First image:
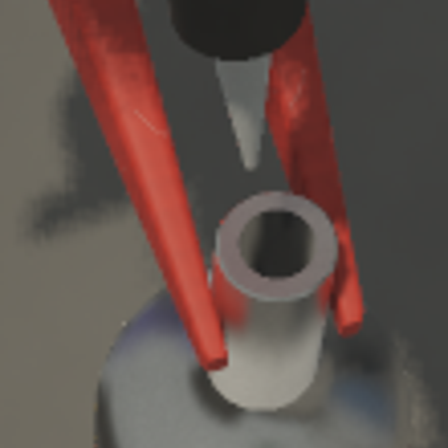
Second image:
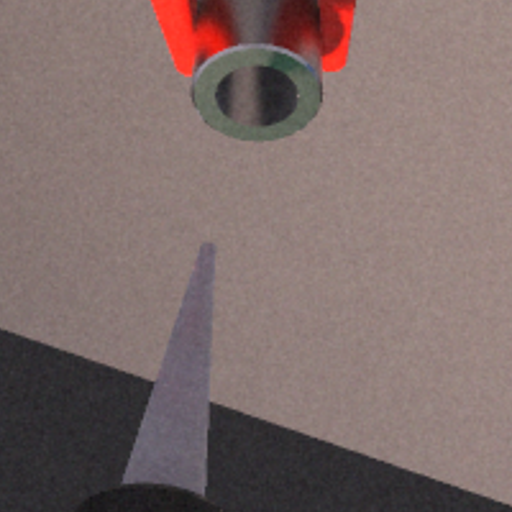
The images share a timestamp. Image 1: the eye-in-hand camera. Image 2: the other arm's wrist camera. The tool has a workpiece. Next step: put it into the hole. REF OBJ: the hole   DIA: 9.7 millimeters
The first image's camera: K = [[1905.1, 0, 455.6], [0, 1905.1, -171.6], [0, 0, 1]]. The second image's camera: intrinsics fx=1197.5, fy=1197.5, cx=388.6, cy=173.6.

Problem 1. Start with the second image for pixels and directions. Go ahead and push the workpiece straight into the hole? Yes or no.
No. Tilt the workpiece's rear end 5.6 degrees to the right, pivoting on its tip. Shift the workpiece 4.7 mm to the right and 0.9 mm nearer to the camera. Then guide it straight in.
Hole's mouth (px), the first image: [277, 243]
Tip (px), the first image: [251, 162]
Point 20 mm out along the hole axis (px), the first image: [288, 161]
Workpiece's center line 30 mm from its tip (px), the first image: [239, 15]
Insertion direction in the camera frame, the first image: [-0.14, 0.65, 0.75]
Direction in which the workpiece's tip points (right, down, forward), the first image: [-0.04, 0.64, 0.77]
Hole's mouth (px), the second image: [257, 96]
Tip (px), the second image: [208, 246]
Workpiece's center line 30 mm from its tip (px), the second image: [160, 506]
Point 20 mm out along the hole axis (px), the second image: [255, 224]
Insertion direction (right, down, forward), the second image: [-0.06, -0.72, 0.69]
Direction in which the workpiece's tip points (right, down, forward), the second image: [0.03, -0.70, 0.71]
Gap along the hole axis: 22.5 mm
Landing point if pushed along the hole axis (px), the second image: [216, 101]
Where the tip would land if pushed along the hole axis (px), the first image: [241, 255]
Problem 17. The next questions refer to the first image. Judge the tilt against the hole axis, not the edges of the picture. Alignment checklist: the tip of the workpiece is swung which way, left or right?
right
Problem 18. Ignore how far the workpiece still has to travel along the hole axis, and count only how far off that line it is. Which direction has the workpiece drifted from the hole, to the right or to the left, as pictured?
It has drifted to the left.
